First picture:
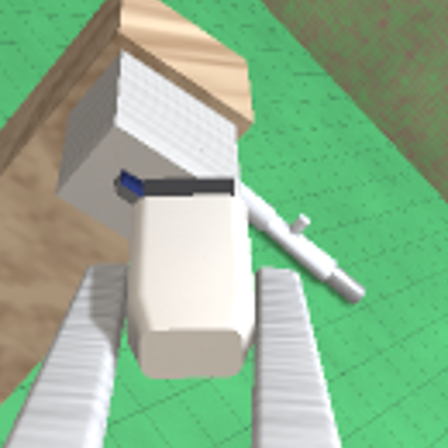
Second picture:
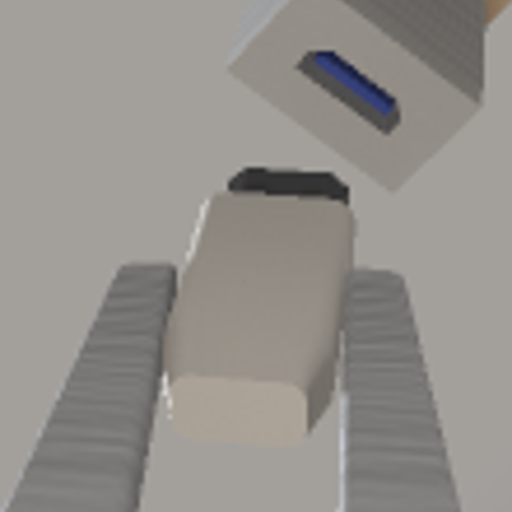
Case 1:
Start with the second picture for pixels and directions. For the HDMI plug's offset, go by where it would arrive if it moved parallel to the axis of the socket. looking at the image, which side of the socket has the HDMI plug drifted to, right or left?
left
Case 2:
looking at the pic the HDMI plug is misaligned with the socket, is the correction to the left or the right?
to the right
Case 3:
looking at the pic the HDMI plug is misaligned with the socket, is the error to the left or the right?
to the left
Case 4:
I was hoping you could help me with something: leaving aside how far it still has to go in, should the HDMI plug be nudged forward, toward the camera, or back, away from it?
forward
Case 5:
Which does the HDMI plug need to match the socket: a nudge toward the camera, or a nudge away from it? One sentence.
It needs a nudge toward the camera.
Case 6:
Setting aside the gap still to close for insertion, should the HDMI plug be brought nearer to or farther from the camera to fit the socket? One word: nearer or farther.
nearer
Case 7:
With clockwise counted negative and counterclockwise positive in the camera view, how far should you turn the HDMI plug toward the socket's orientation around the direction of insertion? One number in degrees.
-38°
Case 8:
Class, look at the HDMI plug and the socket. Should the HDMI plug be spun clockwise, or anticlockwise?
clockwise
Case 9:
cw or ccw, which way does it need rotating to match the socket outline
cw
